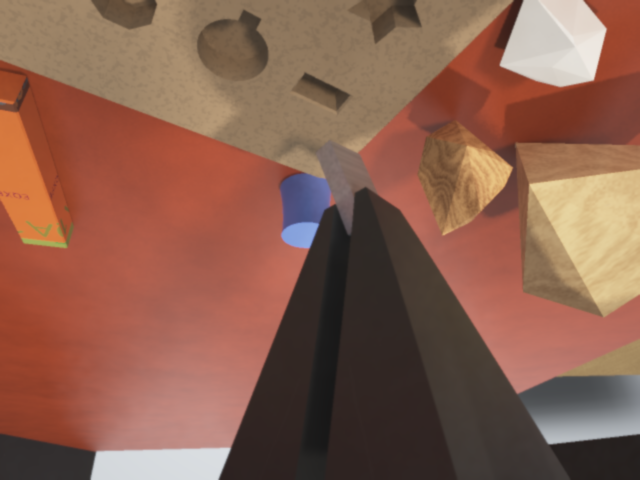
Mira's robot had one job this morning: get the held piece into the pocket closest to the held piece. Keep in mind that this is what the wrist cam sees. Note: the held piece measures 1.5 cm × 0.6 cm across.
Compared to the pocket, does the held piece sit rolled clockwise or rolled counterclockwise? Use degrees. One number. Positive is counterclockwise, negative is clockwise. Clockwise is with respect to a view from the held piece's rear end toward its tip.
-14

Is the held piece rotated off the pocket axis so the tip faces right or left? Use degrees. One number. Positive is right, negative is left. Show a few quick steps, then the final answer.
Tip at (337, 152)
10 mm back along its center line: (348, 178)
If it were straight, that would be at (339, 178)
The difference has a component of 9.5 px right
At about 3.4 px/mm, that's 9.5 / 3.4 = 2.8 mm
Its rear end leans asin(2.8 / 10) = 16° that way, so its tip points left
So: -16

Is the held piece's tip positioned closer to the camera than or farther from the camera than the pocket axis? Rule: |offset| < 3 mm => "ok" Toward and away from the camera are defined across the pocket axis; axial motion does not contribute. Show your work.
Tip at (337, 152), pocket at (321, 94)
Gap along the axis ≈ 20.0 mm
Pushed straight in, it lands at (334, 105)
Its miss has a component of 12.0 px farther from the camera
Scale that way ≈ 2.41 px/mm
Offset = 12.0 / 2.41 = 5.0 mm
So: farther

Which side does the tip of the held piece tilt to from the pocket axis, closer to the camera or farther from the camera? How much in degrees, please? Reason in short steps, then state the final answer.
Tip at (337, 152)
10 mm back along its center line: (348, 178)
If it were straight, that would be at (339, 178)
The difference has a component of 1.8 px farther from the camera
At about 2.11 px/mm, that's 1.8 / 2.11 = 0.9 mm
Its rear end leans asin(0.9 / 10) = 5° that way, so its tip points closer to the camera
So: closer, 5°

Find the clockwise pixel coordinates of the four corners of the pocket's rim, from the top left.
(305, 74), (350, 96), (336, 112), (292, 92)

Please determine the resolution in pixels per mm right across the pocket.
3.1

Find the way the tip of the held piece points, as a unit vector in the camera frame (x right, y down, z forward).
[-0.31, -0.85, 0.42]

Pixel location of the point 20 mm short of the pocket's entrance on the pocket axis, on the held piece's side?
(323, 141)

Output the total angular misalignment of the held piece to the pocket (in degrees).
17°

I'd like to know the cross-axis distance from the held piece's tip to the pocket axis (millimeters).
6.5 mm
